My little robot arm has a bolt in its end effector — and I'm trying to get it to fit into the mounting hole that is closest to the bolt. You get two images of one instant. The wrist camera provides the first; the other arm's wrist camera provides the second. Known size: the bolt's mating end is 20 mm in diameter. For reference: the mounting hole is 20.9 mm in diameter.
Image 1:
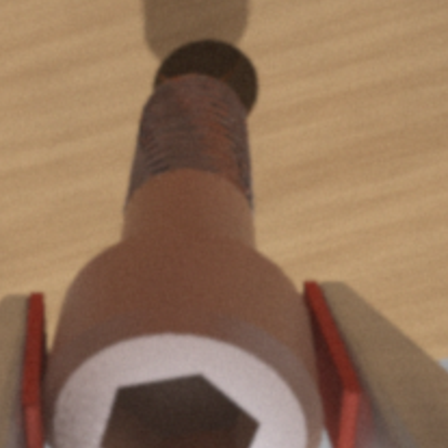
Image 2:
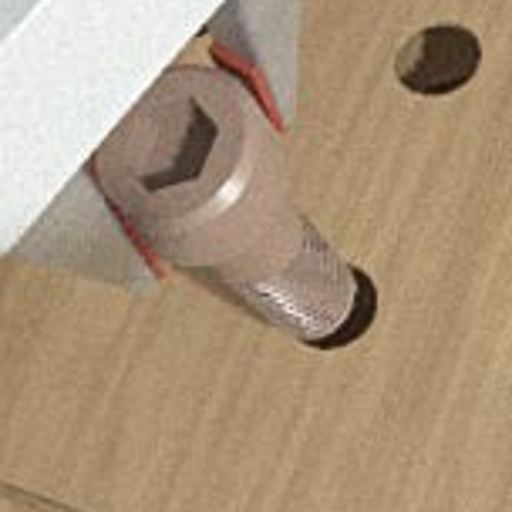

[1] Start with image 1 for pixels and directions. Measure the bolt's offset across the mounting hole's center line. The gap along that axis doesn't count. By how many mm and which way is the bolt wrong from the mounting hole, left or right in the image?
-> 3.5 mm left
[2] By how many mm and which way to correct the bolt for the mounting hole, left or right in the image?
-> 3.5 mm right
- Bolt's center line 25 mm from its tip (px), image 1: (190, 189)
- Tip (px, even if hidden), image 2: (311, 296)
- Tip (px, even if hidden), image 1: (193, 122)
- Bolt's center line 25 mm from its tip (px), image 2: (272, 254)
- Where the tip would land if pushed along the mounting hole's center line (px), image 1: (188, 95)
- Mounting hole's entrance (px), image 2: (331, 304)
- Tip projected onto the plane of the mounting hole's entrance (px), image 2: (325, 319)
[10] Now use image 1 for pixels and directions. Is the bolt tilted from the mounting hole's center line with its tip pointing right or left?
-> Right
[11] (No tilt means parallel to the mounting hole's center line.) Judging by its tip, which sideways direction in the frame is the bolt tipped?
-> Right
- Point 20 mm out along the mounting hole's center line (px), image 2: (307, 266)
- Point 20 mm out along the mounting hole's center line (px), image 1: (216, 134)
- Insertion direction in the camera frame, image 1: [0.01, -0.43, 0.90]
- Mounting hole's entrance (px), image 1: (205, 89)
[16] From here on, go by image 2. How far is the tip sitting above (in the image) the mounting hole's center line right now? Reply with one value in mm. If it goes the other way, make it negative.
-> -3.4
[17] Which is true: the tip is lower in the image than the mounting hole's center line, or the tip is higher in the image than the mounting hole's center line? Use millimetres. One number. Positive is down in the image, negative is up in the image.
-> +3.4
